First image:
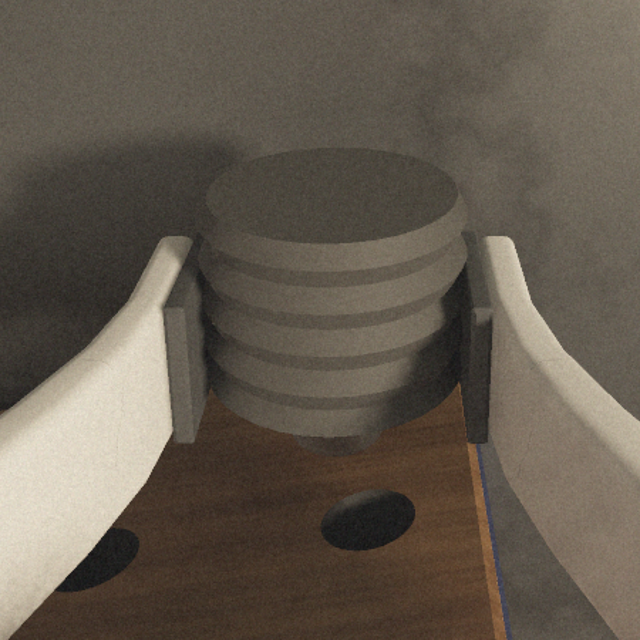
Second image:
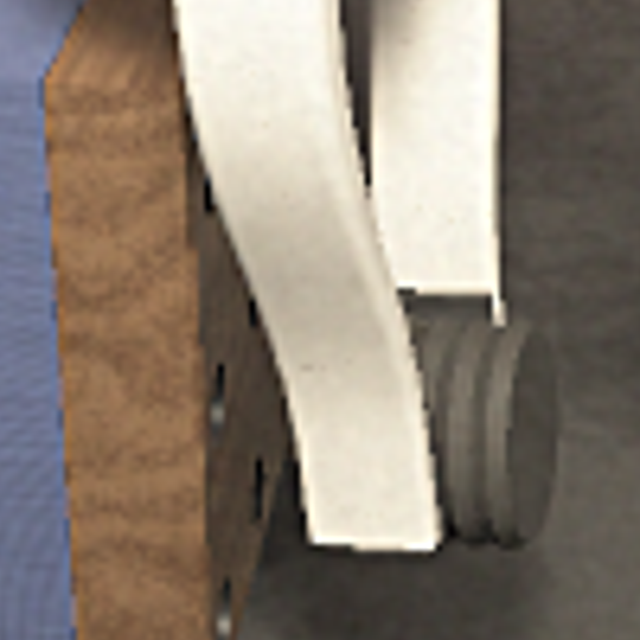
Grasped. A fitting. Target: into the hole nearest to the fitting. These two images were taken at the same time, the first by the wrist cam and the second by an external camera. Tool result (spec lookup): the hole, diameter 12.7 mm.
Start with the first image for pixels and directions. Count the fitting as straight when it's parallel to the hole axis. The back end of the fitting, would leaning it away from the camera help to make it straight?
Yes
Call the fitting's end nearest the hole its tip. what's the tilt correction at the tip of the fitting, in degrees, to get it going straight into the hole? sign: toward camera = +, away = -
+8°
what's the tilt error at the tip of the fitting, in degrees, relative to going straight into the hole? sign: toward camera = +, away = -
-8°
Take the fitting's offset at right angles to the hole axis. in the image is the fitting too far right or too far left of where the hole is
too far left
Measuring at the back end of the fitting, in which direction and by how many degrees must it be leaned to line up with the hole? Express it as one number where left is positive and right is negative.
+9°
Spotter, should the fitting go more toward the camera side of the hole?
Yes
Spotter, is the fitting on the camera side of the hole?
No
